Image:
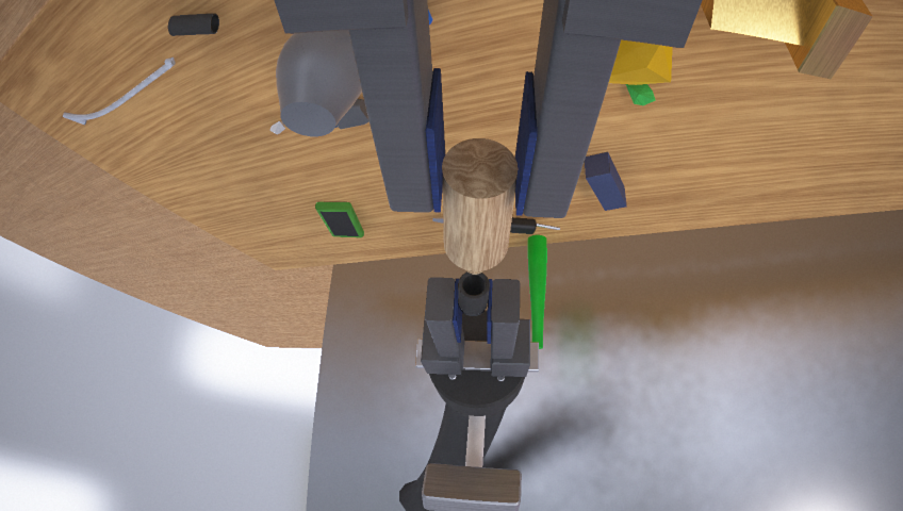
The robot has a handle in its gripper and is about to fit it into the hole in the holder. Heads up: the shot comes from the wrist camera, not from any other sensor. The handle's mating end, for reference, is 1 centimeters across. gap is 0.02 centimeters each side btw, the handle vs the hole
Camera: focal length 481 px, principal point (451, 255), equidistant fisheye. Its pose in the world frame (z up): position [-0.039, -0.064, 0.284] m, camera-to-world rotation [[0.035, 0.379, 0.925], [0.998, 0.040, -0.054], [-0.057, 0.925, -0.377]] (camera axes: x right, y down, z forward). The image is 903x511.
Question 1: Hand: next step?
It's lined up and straight, so guide it straight in.
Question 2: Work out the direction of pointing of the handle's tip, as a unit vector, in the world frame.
[1.00, -0.01, 0.07]
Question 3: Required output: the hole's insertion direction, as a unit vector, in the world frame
[1.00, -0.01, 0.07]
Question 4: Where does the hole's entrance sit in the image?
(473, 284)
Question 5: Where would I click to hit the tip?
(474, 264)
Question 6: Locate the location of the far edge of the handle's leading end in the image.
(475, 254)
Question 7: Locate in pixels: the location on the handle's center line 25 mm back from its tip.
(476, 236)
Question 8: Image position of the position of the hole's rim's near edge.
(473, 294)
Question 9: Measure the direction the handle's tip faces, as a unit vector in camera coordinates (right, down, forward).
[0.02, 0.44, 0.90]
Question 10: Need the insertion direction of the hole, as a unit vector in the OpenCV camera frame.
[0.02, 0.45, 0.89]
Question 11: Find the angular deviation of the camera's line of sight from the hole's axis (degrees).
23.1
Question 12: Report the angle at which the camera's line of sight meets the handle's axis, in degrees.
25.2
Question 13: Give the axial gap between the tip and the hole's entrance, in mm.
21.8
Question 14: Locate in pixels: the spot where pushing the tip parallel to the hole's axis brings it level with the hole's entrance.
(473, 284)
